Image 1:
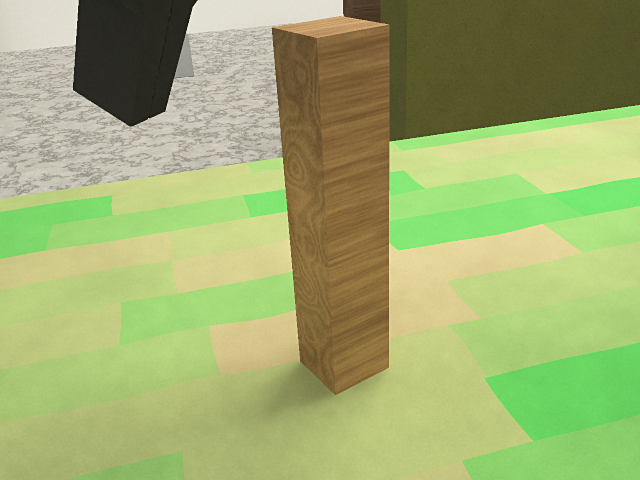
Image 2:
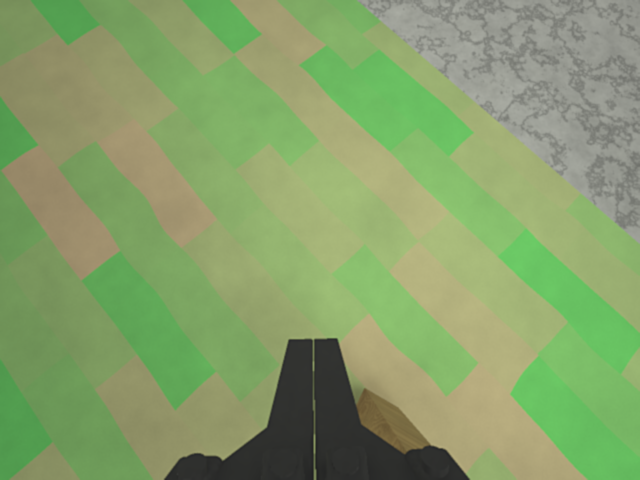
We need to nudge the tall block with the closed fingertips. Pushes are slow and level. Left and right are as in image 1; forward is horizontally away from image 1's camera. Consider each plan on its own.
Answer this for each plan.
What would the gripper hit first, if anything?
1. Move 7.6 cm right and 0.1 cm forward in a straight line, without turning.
The tall block
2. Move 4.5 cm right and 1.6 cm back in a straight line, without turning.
Nothing
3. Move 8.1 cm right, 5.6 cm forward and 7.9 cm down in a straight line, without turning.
The tall block
